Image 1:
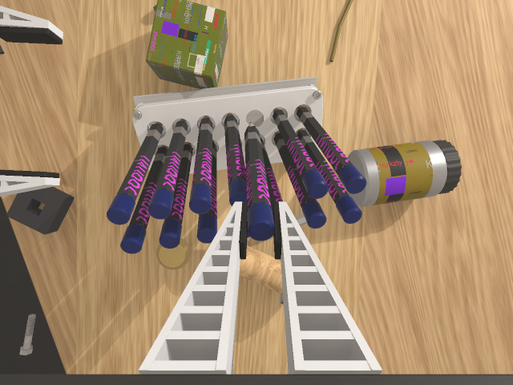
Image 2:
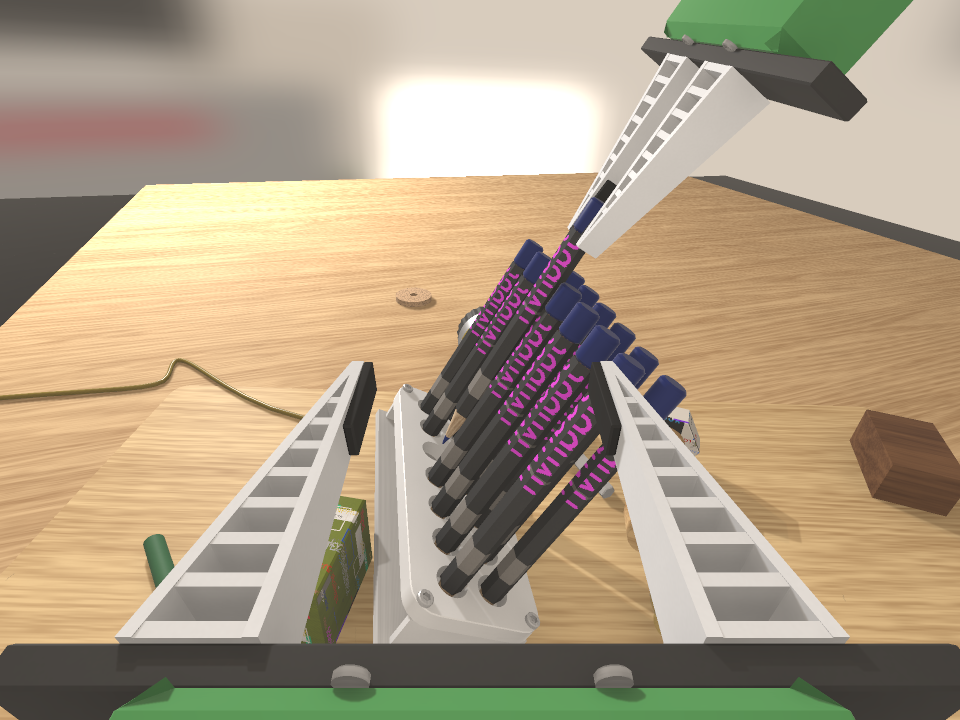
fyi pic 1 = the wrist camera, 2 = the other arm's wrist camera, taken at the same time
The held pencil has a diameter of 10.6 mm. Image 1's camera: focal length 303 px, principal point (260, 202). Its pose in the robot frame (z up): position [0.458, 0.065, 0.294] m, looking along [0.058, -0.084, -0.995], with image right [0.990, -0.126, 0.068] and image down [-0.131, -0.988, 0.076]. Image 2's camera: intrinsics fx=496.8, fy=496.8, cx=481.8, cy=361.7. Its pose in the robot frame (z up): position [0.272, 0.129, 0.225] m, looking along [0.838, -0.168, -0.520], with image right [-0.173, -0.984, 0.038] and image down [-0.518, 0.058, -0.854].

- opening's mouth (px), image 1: (254, 118)
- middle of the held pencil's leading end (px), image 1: (250, 122)
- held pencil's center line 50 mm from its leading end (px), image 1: (253, 145)
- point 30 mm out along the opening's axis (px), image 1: (259, 132)
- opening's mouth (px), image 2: (434, 451)
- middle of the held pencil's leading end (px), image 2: (443, 443)
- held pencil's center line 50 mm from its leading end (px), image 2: (490, 372)
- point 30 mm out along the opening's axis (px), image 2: (462, 410)
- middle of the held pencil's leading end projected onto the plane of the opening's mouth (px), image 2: (434, 456)
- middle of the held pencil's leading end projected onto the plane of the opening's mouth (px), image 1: (249, 118)

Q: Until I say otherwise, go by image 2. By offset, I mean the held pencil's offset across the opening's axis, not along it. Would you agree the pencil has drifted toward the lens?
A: Yes

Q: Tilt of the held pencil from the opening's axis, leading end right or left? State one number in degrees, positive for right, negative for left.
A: 1

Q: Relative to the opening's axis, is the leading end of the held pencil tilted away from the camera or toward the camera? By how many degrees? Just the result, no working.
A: away, 4°

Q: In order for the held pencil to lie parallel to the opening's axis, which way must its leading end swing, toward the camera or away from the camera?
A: toward
